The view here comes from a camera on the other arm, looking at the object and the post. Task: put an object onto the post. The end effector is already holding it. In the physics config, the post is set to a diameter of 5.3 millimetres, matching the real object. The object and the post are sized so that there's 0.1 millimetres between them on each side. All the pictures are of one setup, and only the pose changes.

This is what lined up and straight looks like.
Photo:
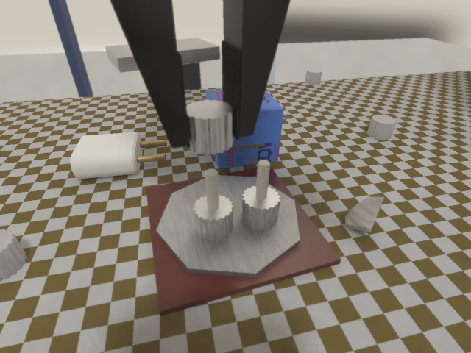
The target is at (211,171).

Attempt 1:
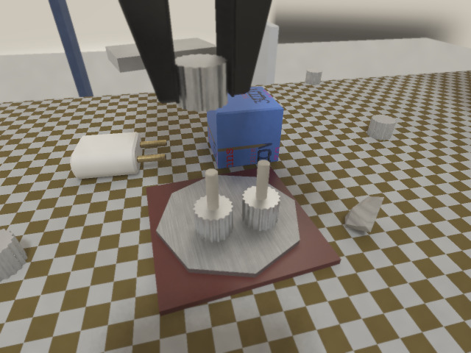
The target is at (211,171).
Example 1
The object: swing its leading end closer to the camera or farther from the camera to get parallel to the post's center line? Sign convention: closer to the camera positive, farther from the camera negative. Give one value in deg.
0

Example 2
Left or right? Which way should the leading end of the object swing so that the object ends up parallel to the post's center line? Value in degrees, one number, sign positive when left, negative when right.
0

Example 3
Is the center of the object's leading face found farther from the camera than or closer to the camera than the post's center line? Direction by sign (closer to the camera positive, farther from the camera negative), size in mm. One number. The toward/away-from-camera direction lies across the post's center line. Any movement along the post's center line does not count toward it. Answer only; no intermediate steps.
0.0
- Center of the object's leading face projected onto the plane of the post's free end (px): (206,172)
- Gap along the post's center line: 29.8 mm

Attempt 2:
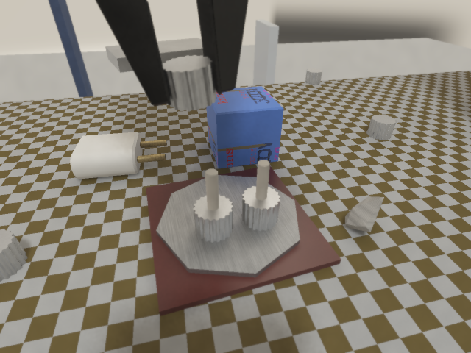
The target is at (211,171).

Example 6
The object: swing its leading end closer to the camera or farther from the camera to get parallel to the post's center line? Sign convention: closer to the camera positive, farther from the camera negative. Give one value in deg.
+3

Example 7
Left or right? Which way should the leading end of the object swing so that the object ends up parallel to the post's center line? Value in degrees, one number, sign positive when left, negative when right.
+5

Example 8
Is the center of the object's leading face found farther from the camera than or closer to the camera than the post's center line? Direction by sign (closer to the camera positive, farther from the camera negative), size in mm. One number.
-8.4
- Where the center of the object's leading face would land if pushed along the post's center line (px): (198,161)
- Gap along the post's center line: 27.3 mm

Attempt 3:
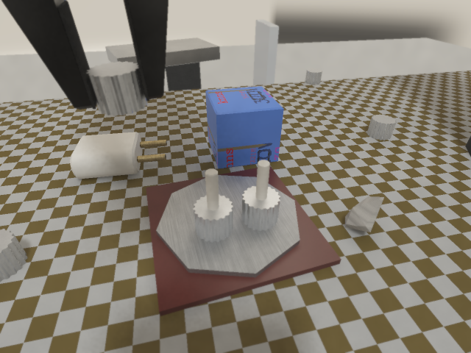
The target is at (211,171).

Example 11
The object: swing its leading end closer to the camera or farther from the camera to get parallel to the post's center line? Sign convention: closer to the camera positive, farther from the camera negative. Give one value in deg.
+1

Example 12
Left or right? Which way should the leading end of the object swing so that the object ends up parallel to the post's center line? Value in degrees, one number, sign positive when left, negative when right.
+2

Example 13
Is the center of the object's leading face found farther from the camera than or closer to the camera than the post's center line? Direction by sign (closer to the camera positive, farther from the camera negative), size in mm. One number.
-15.3
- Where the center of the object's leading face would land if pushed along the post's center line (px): (136,161)
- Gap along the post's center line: 25.2 mm

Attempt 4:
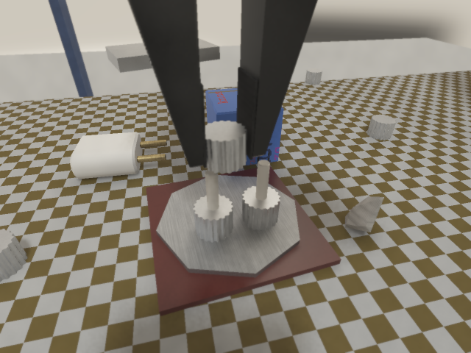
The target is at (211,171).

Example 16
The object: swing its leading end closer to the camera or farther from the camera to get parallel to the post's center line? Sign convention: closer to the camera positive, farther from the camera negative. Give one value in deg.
0

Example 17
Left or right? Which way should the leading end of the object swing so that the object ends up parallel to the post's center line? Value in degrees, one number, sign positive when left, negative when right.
+1

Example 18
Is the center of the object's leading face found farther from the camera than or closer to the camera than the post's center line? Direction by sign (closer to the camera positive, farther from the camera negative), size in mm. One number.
-0.8
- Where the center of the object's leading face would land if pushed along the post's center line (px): (224,170)
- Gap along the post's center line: 4.4 mm

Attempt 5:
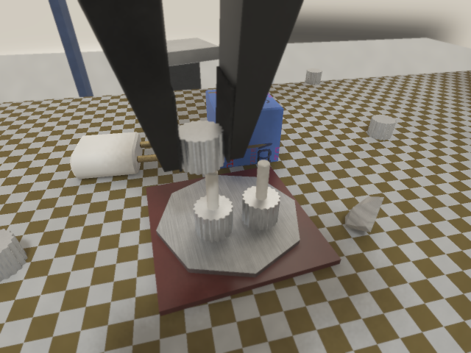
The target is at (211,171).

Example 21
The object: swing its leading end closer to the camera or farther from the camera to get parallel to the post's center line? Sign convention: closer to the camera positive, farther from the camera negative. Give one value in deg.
0

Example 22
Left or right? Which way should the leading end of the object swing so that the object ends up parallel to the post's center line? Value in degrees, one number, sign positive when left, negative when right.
0

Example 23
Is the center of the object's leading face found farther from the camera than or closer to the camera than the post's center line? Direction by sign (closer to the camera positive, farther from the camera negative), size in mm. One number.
+0.9
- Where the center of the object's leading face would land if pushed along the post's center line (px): (202,173)
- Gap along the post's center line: 5.6 mm

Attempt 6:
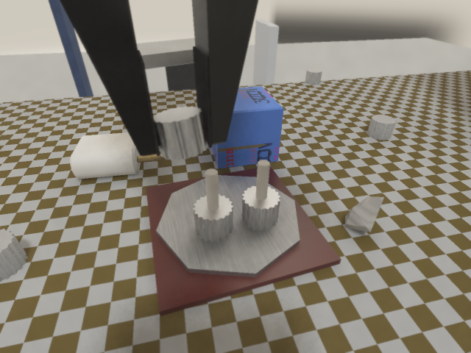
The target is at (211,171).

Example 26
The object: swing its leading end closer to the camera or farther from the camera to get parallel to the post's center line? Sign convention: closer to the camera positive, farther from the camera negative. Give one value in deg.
-7

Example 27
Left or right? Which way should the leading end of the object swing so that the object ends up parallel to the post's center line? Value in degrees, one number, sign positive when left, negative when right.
+6

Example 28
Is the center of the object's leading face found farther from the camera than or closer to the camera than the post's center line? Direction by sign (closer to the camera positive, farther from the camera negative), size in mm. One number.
+1.8
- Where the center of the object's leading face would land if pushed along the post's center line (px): (187,176)
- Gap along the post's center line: 12.4 mm

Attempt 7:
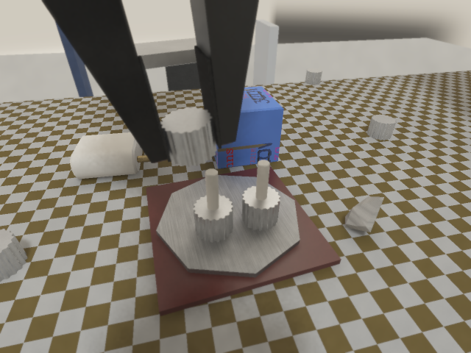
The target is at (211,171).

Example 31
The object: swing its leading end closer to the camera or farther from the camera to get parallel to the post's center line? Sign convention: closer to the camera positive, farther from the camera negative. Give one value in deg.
+5

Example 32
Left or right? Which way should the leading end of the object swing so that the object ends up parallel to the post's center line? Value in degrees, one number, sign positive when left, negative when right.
+5

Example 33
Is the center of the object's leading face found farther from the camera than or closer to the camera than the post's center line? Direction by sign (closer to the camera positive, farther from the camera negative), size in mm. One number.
+3.4
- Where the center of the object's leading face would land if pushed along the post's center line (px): (195,177)
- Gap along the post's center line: 11.9 mm
